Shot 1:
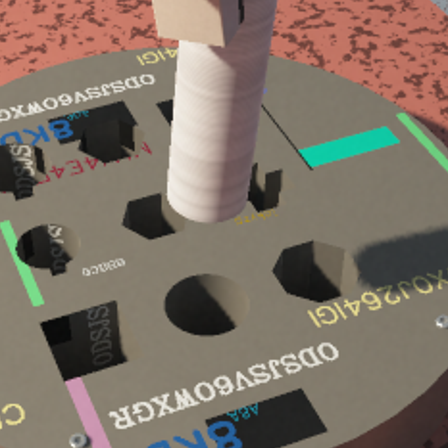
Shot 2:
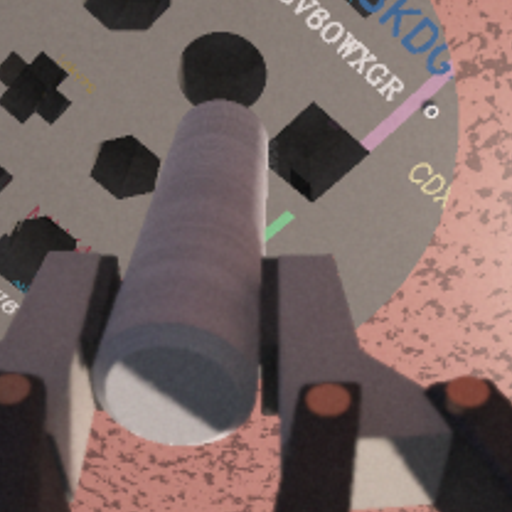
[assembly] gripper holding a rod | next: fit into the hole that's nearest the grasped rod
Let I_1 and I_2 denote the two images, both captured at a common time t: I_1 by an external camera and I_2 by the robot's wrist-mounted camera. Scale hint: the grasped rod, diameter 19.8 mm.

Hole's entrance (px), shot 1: (206, 304)
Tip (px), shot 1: (206, 200)
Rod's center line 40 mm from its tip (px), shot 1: (221, 67)
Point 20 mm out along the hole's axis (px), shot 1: (206, 251)
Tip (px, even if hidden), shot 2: (221, 140)
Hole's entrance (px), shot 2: (221, 74)
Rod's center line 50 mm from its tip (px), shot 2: (198, 260)
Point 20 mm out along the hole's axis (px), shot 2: (216, 106)
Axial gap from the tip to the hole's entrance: 40 mm
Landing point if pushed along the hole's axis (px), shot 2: (231, 70)
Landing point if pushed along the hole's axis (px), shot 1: (206, 311)

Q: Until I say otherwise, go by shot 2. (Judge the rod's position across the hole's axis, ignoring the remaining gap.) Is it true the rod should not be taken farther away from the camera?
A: No

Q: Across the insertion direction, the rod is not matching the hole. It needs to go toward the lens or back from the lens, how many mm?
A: Back from the lens, 1 mm.

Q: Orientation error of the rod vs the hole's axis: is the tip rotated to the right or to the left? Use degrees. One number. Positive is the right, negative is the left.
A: 1.4

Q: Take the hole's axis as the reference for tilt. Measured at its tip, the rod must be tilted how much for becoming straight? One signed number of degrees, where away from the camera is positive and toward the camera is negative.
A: -4.9°
